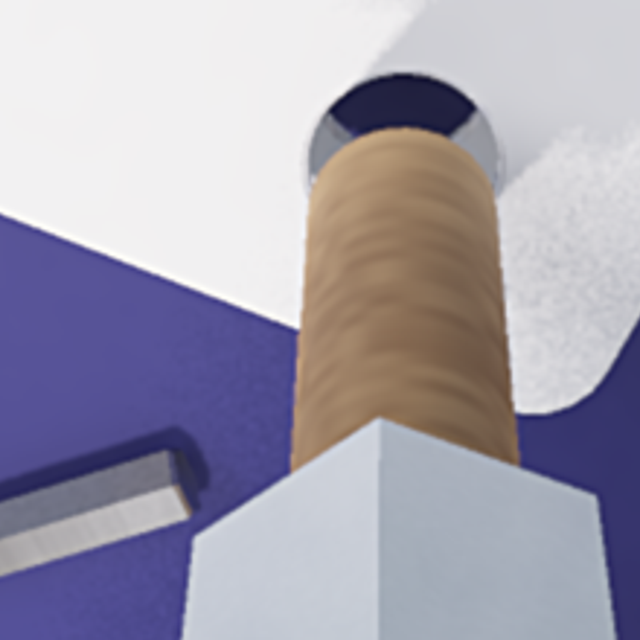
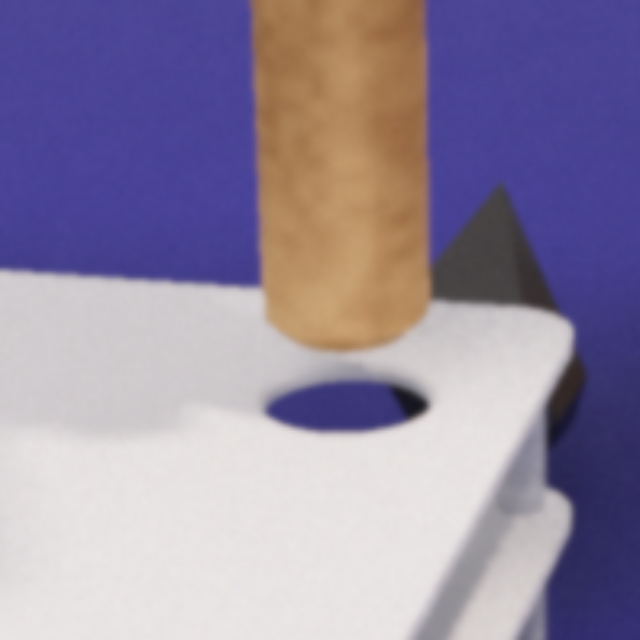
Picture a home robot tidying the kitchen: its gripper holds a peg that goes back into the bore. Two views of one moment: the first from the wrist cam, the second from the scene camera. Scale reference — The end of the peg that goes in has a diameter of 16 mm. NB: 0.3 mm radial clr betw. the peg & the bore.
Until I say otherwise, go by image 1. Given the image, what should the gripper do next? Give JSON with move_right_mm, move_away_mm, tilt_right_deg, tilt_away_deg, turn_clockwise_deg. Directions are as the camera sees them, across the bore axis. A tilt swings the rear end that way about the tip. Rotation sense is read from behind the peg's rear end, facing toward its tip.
{"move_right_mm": 0.2, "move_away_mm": -0.1, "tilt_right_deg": 0, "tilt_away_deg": 0, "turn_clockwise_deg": 0}
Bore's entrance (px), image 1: [403, 168]
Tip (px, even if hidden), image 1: [401, 208]
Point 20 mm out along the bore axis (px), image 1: [404, 281]
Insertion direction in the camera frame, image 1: [0.01, -0.66, 0.75]
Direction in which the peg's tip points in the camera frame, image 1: [0.01, -0.66, 0.75]
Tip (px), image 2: [346, 329]
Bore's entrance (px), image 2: [347, 397]
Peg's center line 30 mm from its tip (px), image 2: [338, 25]
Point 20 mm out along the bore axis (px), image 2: [342, 202]
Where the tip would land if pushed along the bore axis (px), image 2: [348, 398]
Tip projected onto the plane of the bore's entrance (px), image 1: [401, 169]
